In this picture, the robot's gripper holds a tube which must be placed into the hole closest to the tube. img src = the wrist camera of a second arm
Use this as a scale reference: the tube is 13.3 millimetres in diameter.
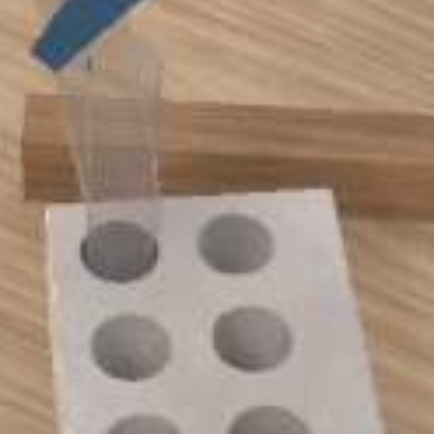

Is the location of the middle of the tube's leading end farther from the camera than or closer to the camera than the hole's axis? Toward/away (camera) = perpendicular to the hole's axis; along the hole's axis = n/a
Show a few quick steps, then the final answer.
Lower end at [126, 219], hole at [131, 346]
Gap along the axis ≈ 35.4 mm
Pushed straight in, it lands at [122, 337]
Its miss has a component of 9.4 px farther from the camera
Scale that way ≈ 4.16 px/mm
Offset = 9.4 / 4.16 = 2.3 mm
Final answer: Farther

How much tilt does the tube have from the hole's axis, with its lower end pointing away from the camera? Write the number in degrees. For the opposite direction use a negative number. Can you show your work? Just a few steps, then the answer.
Lower end at [126, 219]
30 mm back along its center line: [104, 109]
If it were straight, that would be at [131, 100]
The difference has a component of 9.0 px closer to the camera
At about 4.53 px/mm, that's 9.0 / 4.53 = 2.0 mm
Its tail end leans asin(2.0 / 30) = 4° that way, so its lower end points farther from the camera
Final answer: 4

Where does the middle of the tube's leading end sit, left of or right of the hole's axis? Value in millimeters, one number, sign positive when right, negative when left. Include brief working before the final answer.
Lower end at [126, 219], hole at [131, 346]
Gap along the axis ≈ 35.4 mm
Pushed straight in, it lands at [122, 337]
Its miss has a component of 8.8 px left
Scale that way ≈ 5.12 px/mm
Offset = 8.8 / 5.12 = 1.7 mm
Final answer: -1.7

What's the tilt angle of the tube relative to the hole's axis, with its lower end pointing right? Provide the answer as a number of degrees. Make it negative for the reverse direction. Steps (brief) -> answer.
Lower end at [126, 219]
30 mm back along its center line: [104, 109]
If it were straight, that would be at [131, 100]
The difference has a component of 26.7 px left
At about 6.17 px/mm, that's 26.7 / 6.17 = 4.3 mm
Its tail end leans asin(4.3 / 30) = 8° that way, so its lower end points right
Final answer: 8

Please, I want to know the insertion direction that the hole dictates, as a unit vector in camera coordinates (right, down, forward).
[-0.03, 0.54, 0.84]

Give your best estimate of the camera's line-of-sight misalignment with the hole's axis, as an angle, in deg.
36 degrees
